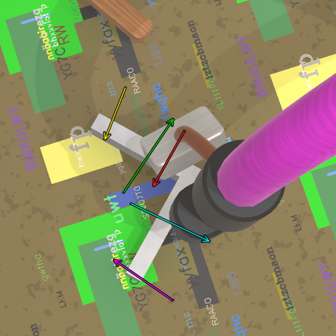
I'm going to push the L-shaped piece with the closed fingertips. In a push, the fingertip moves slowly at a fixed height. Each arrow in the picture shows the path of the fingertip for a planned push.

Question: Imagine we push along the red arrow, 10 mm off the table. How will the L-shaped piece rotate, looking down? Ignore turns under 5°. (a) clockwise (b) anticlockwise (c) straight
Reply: c
